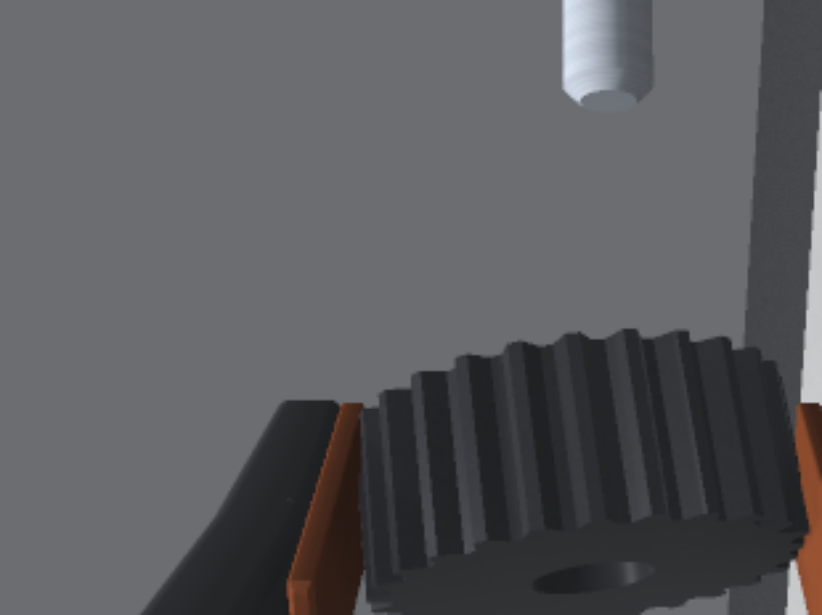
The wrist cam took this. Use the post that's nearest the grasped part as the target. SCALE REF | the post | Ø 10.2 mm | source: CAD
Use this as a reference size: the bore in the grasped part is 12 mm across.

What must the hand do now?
Tilt the grasped part's back end 7° left and 7° away from the camera, pivoting on its leading end. Move the grasped part 4.3 mm right and 6.6 mm away from the camera. Then slide it straight on.
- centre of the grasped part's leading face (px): [569, 412]
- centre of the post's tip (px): [608, 101]
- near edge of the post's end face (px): [608, 90]
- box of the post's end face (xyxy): [580, 90, 636, 112]
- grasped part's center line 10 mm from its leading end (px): [582, 508]
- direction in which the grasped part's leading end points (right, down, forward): [-0.13, -0.90, 0.42]
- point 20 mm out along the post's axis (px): [610, 272]
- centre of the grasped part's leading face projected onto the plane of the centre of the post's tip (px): [569, 77]
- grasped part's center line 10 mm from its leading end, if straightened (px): [569, 512]
